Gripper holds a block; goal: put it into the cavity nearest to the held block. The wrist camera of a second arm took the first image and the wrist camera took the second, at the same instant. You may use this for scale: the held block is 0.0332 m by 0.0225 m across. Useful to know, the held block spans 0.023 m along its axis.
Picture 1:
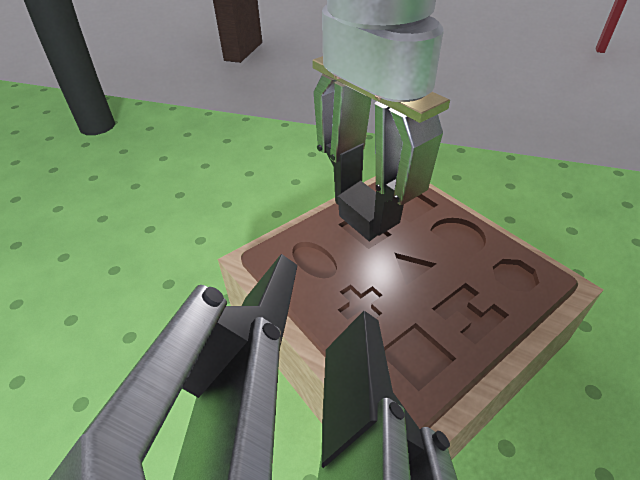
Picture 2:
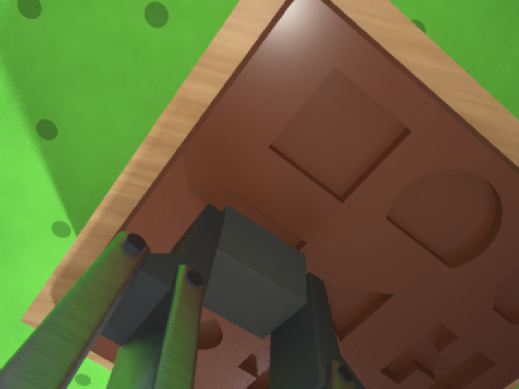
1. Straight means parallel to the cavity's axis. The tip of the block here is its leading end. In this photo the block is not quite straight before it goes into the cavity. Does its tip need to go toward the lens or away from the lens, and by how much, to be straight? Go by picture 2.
Away from the lens, 8.8°
